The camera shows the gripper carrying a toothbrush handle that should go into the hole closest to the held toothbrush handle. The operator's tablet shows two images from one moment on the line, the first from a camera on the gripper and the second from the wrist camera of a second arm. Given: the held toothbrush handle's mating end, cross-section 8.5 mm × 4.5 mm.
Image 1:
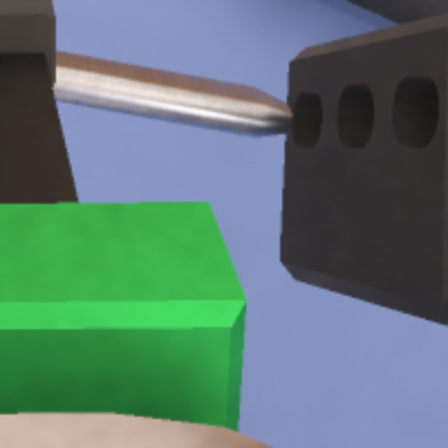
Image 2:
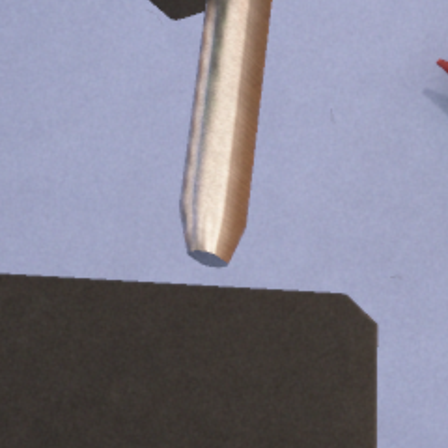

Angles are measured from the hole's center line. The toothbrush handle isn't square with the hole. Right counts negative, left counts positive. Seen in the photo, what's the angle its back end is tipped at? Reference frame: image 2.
-4°
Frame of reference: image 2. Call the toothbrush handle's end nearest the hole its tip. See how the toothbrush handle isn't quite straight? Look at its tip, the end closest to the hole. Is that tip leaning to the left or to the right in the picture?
Left
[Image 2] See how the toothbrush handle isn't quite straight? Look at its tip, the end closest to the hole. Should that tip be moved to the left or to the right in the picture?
Right
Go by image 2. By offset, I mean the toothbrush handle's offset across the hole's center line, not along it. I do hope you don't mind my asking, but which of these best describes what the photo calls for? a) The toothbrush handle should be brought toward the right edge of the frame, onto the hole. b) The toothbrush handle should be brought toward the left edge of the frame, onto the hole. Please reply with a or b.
a
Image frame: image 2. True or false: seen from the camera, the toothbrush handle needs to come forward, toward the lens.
False
